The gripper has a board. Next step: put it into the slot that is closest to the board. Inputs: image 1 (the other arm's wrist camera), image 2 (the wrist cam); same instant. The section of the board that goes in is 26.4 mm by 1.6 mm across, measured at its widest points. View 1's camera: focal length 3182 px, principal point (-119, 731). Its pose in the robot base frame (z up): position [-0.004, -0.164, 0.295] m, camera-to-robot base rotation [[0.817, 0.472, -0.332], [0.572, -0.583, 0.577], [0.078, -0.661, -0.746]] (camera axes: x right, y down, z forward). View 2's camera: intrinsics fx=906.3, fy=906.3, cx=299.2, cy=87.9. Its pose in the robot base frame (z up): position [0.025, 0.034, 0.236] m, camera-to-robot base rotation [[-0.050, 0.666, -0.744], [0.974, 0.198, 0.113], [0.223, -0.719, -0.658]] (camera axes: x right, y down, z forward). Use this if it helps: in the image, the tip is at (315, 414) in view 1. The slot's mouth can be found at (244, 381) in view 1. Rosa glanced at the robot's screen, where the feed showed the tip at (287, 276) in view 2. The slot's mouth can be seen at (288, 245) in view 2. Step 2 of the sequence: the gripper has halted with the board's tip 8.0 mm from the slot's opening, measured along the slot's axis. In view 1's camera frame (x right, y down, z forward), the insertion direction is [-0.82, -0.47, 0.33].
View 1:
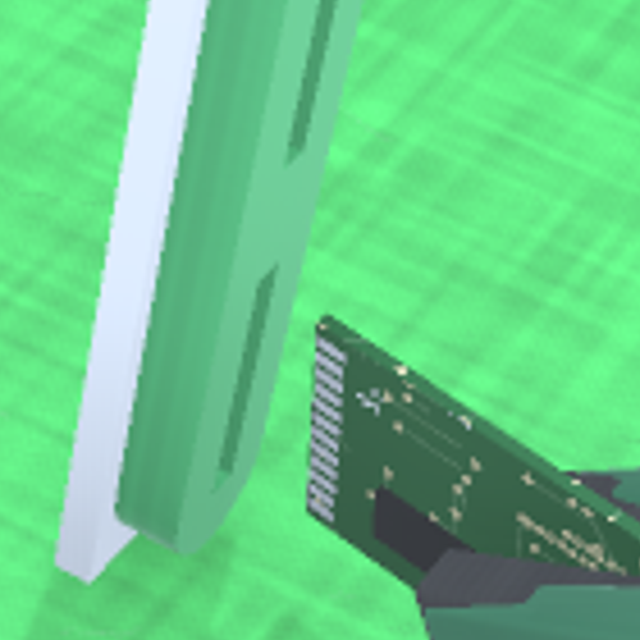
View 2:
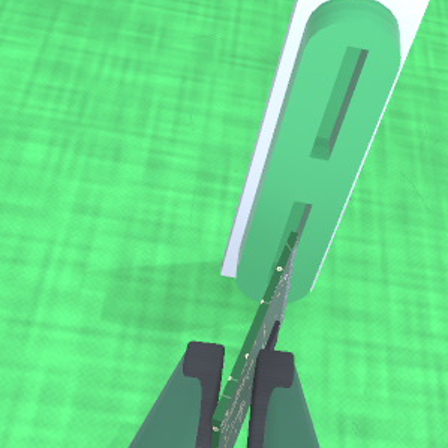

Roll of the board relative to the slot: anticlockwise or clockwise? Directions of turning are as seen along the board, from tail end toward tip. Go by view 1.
anticlockwise

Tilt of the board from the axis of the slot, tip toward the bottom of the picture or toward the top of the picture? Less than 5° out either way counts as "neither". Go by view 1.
up

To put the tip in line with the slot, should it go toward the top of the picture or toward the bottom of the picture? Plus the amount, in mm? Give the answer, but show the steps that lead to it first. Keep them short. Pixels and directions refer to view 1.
Tip at (315, 414), slot at (244, 381)
Gap along the axis ≈ 8.0 mm
Pushed straight in, it lands at (246, 379)
Its miss has a component of 2.2 px toward the top of the picture
Scale that way ≈ 10.12 px/mm
Offset = 2.2 / 10.12 = 0.2 mm
So: 0.2 mm down

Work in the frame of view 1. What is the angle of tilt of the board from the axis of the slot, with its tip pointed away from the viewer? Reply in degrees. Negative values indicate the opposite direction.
+13

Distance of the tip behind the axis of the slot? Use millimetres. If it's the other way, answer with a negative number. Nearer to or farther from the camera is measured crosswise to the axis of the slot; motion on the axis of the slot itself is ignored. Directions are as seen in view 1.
+0.2

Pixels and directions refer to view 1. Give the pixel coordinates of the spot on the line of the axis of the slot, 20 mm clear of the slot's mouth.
(419, 470)

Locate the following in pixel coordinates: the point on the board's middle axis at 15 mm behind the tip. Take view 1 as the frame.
(427, 493)

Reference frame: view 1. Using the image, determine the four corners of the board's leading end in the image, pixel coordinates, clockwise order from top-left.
(315, 320), (327, 312), (315, 503), (304, 511)

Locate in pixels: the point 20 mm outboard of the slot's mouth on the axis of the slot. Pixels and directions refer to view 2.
(282, 326)

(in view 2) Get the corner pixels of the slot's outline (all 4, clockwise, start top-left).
(294, 201), (312, 204), (282, 285), (266, 282)

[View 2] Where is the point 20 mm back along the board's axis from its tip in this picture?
(257, 351)

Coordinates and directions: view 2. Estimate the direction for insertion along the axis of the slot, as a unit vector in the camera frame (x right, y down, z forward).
[0.05, -0.67, 0.74]

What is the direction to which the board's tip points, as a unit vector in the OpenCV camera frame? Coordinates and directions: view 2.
[0.28, -0.54, 0.79]

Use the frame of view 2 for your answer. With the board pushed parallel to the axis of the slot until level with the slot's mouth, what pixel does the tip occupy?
(289, 245)

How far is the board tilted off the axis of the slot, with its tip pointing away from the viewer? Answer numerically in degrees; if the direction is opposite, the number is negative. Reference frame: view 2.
+7

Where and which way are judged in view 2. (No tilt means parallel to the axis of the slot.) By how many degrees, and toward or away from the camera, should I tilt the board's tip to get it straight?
7 degrees, toward the camera.
